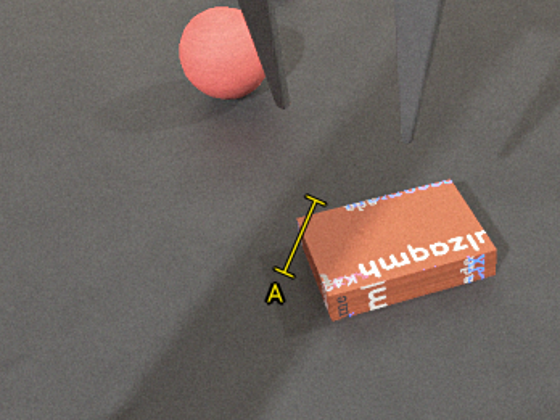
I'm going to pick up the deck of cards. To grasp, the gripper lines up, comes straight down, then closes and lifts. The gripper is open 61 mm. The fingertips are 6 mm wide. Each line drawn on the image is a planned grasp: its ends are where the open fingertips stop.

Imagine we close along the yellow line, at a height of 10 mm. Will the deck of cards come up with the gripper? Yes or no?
No
